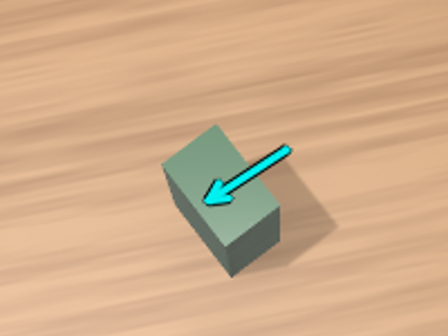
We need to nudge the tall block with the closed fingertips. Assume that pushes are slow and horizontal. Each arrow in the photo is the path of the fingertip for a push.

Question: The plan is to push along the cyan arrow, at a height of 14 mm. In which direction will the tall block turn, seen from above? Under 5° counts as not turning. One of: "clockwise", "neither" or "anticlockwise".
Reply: anticlockwise
